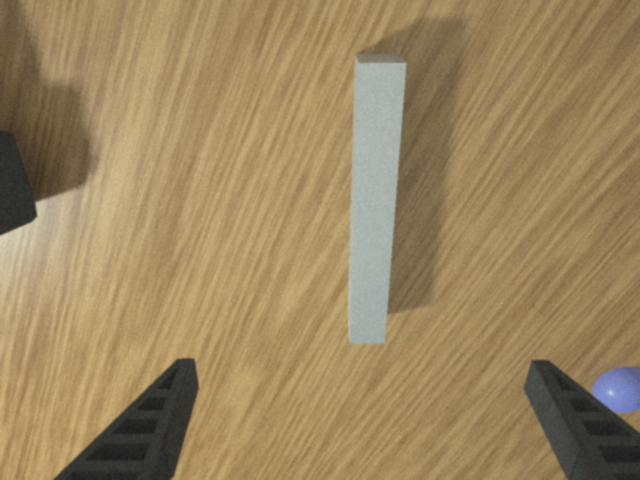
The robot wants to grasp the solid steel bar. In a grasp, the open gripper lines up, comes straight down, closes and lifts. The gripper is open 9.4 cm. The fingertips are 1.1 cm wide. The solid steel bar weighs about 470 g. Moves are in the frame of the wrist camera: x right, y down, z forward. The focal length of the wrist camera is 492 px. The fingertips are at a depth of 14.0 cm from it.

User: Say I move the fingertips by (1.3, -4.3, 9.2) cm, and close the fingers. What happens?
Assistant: It's held firmly, and lifts cleanly.

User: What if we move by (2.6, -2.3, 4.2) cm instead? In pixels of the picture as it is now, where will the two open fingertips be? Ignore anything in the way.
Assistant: (294, 279) and (548, 281)

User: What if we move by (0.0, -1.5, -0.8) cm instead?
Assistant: (189, 324) and (539, 326)

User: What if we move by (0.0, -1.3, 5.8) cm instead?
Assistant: (233, 300) and (466, 301)

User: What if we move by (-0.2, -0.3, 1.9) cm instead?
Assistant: (205, 348) and (495, 349)

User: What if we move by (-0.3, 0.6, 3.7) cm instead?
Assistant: (214, 362) and (474, 363)

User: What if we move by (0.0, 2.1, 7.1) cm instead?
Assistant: (238, 378) and (457, 378)

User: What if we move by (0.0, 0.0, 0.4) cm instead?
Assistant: (200, 369) and (521, 370)
